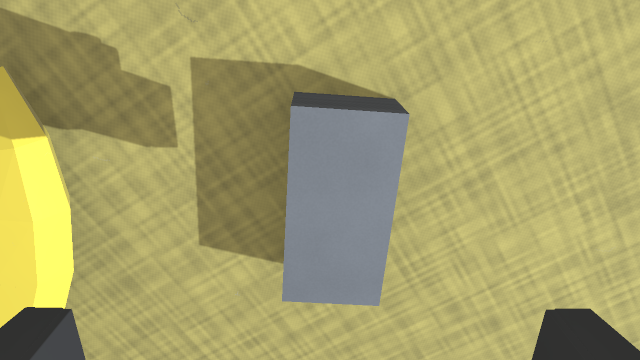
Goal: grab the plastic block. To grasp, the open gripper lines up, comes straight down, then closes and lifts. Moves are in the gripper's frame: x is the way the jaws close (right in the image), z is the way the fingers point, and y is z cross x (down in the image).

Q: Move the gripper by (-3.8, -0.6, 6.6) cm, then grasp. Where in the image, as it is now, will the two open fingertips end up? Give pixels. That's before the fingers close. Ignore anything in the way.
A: (68, 193) and (345, 195)

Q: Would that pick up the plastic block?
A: No.

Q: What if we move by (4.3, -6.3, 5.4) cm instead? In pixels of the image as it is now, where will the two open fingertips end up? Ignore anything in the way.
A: (286, 32) and (633, 37)

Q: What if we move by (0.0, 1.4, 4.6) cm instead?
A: (163, 273) and (457, 274)
